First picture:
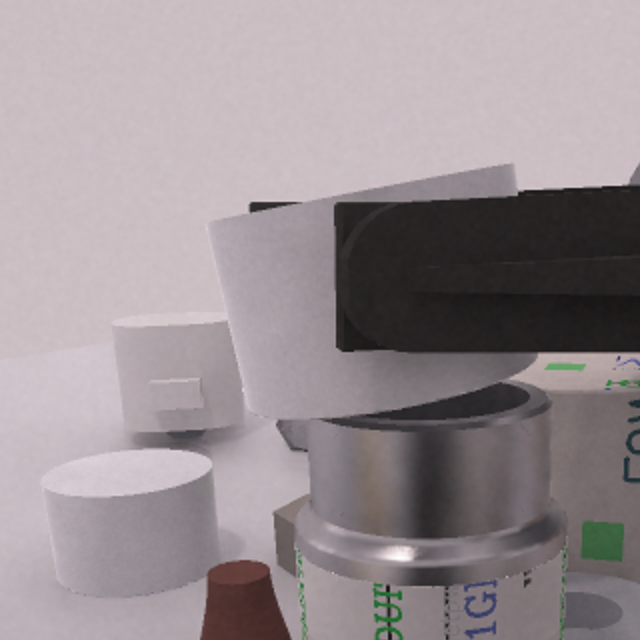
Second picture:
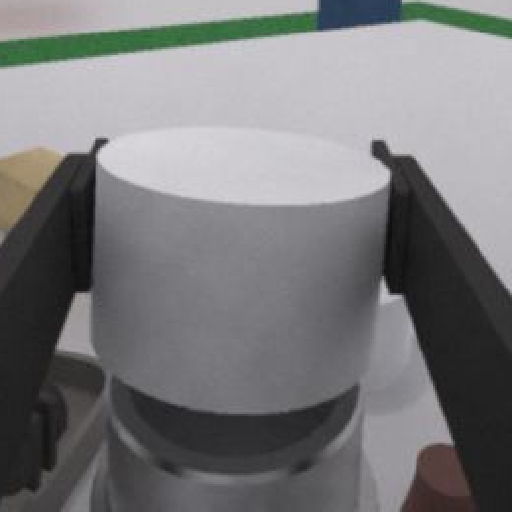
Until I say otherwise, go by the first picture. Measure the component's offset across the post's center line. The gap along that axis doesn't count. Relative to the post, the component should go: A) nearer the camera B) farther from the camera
B
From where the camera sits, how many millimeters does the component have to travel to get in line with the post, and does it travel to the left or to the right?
6 mm, to the right
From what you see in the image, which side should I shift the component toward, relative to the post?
The right
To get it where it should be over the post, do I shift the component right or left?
right
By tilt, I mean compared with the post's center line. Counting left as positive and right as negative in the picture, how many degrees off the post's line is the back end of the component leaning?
8°
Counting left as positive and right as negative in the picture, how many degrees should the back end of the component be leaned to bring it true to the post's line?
-8°
